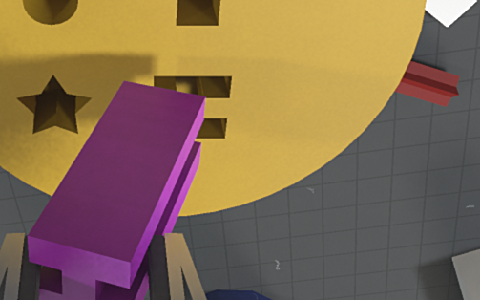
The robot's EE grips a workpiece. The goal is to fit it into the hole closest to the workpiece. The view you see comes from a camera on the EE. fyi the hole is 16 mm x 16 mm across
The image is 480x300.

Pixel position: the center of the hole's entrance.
(190,108)
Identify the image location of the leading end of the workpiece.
(162,123)
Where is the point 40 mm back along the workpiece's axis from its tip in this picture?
(88,267)
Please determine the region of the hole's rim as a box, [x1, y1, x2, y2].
[151, 76, 231, 138]
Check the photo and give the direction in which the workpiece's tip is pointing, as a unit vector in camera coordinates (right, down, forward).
[0.34, -0.53, 0.77]
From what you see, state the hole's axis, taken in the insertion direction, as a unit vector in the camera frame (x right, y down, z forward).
[0.00, -0.57, 0.82]
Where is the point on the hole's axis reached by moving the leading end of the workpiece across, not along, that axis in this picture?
(197,150)
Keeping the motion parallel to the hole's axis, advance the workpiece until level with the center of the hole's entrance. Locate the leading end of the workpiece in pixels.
(157,82)
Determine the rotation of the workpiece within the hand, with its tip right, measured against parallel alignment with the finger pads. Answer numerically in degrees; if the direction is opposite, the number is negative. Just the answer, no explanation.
20
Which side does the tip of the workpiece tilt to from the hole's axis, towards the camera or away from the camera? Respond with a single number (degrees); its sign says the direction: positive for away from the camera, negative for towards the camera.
4
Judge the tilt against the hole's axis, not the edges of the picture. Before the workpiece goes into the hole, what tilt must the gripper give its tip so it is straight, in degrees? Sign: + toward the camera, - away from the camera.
+4°
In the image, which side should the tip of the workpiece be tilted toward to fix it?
Left
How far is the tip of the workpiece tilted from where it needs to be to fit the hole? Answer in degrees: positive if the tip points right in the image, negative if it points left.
+20°
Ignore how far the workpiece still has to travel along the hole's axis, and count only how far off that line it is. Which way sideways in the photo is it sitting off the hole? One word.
left
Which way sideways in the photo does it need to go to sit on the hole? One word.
right
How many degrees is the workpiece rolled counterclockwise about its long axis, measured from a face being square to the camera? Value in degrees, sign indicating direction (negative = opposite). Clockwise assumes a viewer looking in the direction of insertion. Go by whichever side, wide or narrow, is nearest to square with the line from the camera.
19
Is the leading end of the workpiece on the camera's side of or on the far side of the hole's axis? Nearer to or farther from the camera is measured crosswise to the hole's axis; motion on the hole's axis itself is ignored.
Camera's side
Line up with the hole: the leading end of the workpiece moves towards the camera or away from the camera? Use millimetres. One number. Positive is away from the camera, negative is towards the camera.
8
